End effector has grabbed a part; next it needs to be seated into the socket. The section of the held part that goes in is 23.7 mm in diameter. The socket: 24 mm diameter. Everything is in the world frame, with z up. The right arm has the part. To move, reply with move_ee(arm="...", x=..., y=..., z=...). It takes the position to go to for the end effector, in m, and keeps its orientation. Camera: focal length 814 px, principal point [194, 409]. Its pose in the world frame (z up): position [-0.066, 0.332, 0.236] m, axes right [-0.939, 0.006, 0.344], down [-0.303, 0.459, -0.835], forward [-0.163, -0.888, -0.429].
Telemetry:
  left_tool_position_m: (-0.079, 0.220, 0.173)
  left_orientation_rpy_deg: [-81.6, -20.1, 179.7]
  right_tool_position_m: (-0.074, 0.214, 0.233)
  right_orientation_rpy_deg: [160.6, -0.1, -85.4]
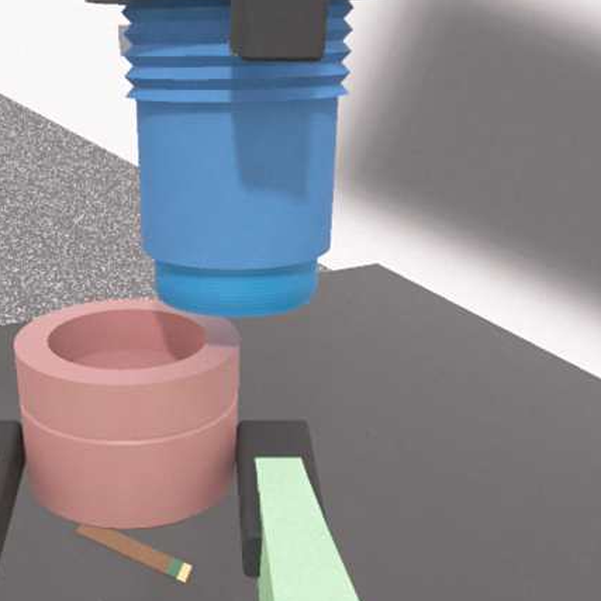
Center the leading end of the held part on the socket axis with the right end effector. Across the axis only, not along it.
move_ee(arm="right", x=-0.059, y=0.215, z=0.227)
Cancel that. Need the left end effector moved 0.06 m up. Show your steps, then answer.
Now at (-0.079, 0.220, 0.173)
Move by (0.000, 0.000, 0.060)
x: -0.079 + 0.000 = -0.079
y: 0.220 + 0.000 = 0.220
z: 0.173 + 0.060 = 0.233
Answer: move_ee(arm="left", x=-0.079, y=0.220, z=0.233)
